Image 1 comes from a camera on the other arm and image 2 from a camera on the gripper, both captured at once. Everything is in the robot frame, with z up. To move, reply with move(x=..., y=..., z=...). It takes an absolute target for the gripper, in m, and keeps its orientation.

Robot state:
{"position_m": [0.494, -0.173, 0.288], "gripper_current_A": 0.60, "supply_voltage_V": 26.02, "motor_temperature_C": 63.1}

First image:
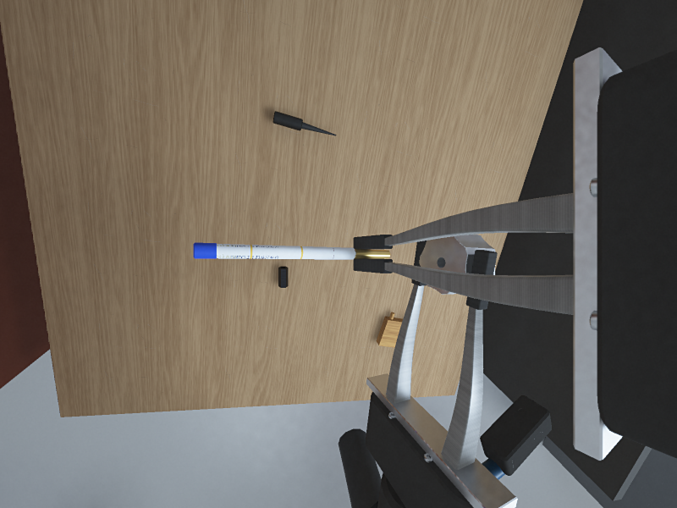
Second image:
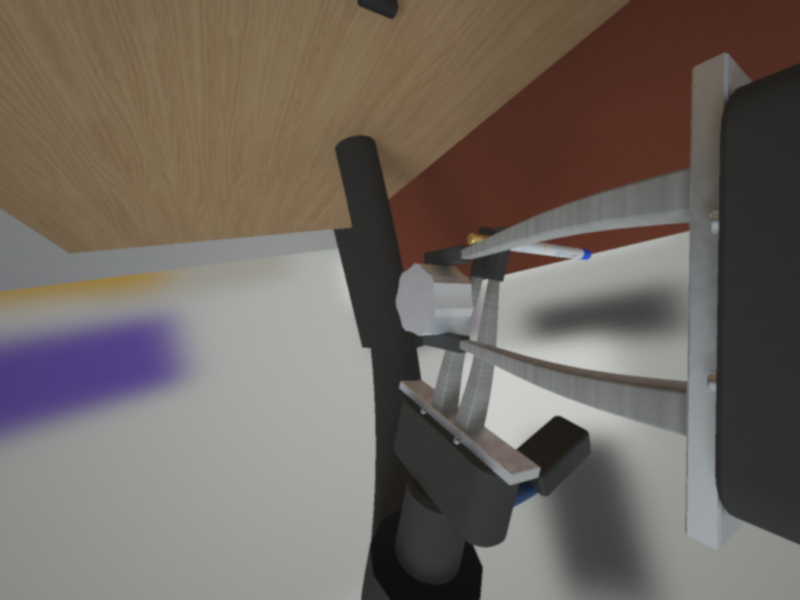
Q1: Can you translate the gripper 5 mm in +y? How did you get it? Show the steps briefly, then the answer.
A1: Now at [0.494, -0.173, 0.288]
Move by [0.000, 0.005, 0.000]
x: 0.494 + 0.000 = 0.494
y: -0.173 + 0.005 = -0.168
z: 0.288 + 0.000 = 0.288
Final answer: move(x=0.494, y=-0.168, z=0.288)
